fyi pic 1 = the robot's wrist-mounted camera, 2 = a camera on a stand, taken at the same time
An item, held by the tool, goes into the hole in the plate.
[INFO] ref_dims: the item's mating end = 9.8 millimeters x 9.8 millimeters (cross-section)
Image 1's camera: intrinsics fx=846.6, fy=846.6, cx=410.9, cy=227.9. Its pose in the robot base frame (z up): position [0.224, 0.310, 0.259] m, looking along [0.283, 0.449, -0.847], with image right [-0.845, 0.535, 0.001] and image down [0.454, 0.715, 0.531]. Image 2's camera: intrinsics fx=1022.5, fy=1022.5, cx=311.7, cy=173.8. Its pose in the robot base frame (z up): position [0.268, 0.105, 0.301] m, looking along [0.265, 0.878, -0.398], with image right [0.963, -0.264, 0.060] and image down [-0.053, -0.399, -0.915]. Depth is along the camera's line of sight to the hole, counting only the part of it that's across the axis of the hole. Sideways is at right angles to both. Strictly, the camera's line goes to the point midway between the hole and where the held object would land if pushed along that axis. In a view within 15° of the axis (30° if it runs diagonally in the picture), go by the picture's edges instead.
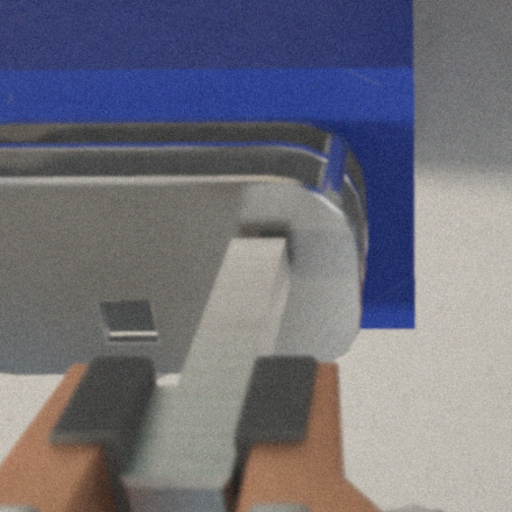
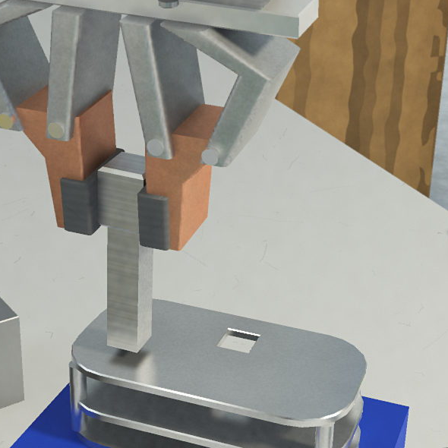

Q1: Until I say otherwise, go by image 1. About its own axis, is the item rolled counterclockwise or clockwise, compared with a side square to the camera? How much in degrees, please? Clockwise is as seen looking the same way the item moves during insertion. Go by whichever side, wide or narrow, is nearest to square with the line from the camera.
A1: 20° counterclockwise

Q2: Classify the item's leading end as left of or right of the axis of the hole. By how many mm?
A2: 19 mm right

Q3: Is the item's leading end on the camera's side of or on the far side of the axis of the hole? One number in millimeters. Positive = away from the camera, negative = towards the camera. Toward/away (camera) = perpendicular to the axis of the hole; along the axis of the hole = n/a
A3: -27

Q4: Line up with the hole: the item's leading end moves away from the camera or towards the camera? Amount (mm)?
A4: 27 mm away

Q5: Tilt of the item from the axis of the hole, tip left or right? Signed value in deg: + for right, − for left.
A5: 1

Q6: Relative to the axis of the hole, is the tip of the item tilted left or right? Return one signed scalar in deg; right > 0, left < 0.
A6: 1
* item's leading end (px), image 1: (261, 260)
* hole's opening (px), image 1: (128, 322)
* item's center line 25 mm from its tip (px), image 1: (234, 348)
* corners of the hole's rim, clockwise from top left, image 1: (96, 302), (149, 301), (158, 342), (107, 343)
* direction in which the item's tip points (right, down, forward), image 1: [0.02, -0.53, 0.85]
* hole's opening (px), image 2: (238, 340)
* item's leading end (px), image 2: (129, 340)
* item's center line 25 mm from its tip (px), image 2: (130, 267)
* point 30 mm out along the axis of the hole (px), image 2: (241, 254)
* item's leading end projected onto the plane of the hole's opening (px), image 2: (129, 349)
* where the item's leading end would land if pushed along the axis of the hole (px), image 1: (263, 251)

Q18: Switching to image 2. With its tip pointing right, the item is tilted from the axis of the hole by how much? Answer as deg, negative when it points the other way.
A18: -1
